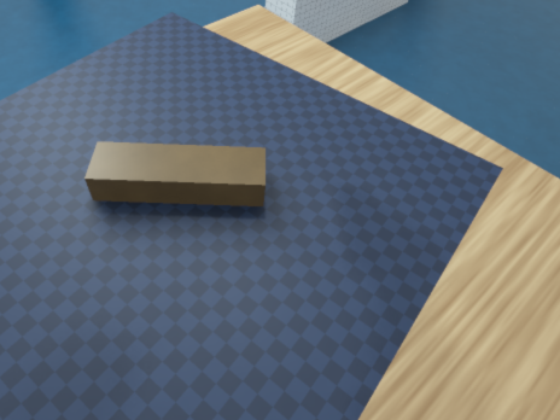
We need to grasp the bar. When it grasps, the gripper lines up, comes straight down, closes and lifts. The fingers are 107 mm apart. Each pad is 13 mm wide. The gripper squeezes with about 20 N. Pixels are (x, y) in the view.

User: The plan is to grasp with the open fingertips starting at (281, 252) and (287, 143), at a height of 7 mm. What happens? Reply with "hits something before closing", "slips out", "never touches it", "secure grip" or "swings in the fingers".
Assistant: never touches it
